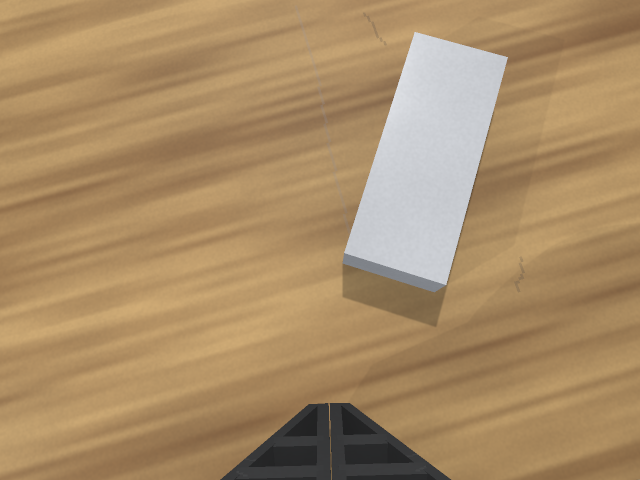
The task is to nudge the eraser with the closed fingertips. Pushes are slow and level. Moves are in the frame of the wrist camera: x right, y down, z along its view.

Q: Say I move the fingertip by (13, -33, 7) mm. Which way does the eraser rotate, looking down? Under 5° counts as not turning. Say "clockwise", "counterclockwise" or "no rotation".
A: no rotation
